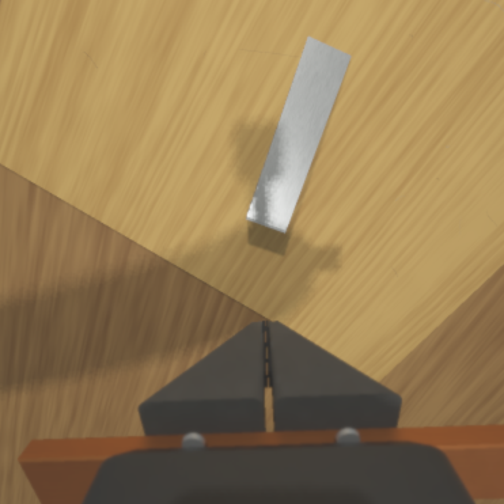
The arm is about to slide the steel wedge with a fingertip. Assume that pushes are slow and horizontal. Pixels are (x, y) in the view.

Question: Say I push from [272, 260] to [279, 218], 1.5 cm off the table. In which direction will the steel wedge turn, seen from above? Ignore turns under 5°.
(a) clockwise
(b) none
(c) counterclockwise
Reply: b
